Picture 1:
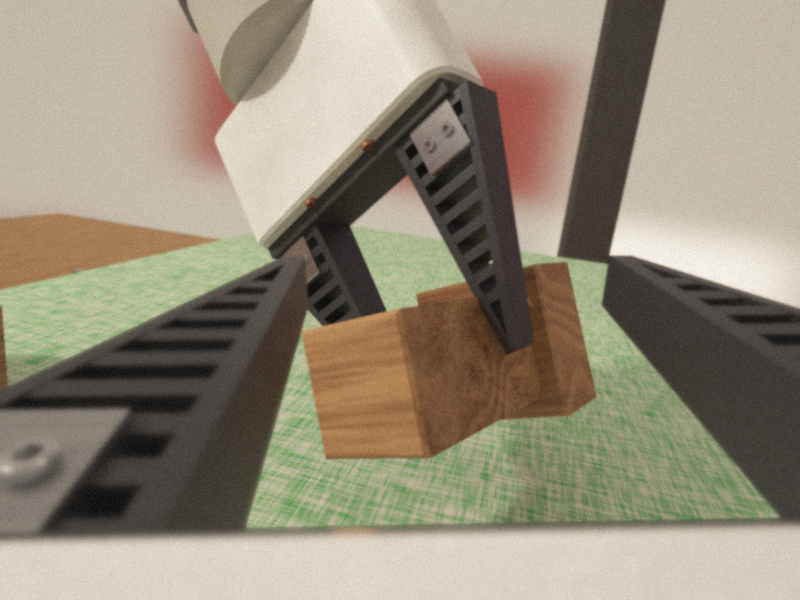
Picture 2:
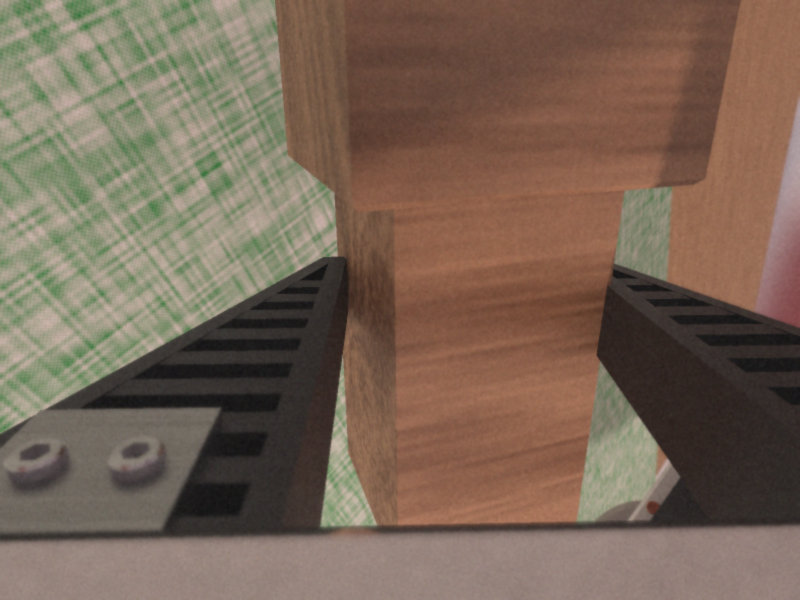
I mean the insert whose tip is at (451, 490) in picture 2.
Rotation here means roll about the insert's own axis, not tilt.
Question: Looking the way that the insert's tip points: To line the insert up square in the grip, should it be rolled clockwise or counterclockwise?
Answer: clockwise
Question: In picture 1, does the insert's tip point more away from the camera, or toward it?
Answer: toward
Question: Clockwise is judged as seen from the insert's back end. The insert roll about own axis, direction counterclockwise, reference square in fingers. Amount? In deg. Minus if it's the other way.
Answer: 17
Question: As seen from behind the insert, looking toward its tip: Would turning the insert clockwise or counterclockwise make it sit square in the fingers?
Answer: clockwise
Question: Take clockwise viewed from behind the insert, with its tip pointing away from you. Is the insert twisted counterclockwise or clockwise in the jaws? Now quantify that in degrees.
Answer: counterclockwise, 17°
